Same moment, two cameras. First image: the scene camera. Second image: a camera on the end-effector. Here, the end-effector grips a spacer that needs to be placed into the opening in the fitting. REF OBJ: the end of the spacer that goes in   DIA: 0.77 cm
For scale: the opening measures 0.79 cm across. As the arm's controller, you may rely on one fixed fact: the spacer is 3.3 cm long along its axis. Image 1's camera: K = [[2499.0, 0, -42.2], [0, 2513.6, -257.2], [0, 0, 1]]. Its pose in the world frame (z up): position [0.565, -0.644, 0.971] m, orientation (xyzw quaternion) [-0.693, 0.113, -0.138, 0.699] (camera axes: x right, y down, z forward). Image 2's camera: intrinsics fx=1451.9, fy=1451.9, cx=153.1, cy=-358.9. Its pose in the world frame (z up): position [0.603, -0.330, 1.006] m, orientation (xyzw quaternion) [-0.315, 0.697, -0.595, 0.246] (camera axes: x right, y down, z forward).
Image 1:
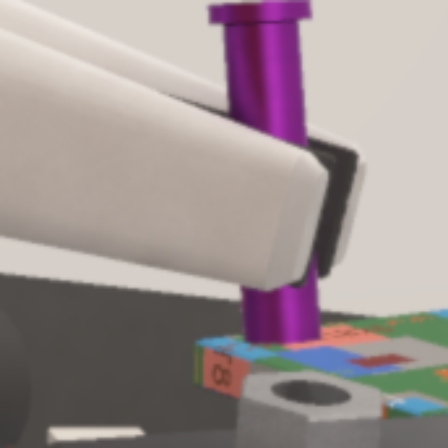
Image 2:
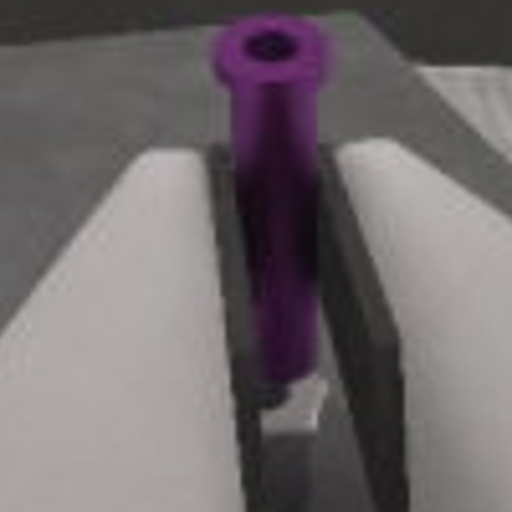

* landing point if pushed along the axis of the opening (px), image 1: (279, 393)
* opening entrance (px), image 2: (250, 385)
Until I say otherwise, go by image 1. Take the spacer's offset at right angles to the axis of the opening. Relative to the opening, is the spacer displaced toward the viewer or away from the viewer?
Toward the viewer
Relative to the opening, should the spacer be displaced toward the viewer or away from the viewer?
Away from the viewer
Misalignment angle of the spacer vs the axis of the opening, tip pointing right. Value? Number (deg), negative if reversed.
8
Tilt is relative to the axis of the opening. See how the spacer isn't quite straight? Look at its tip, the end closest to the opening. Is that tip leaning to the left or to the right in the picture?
Right
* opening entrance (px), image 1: (311, 392)
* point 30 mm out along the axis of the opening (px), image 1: (331, 90)
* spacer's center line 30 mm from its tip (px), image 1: (261, 31)
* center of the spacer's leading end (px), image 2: (278, 352)
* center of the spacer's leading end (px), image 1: (282, 340)
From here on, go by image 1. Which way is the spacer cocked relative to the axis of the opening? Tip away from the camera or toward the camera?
toward
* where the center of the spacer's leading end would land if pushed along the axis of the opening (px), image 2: (273, 405)
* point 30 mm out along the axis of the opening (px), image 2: (280, 89)
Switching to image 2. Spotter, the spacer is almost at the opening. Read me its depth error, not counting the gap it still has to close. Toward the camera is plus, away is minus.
+2.4 mm
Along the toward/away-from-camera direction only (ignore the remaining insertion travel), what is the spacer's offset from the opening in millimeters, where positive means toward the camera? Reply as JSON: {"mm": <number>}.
{"mm": 2.4}
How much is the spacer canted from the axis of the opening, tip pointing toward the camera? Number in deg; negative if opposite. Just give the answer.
-11
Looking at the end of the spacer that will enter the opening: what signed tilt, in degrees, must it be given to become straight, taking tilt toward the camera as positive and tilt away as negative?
11°
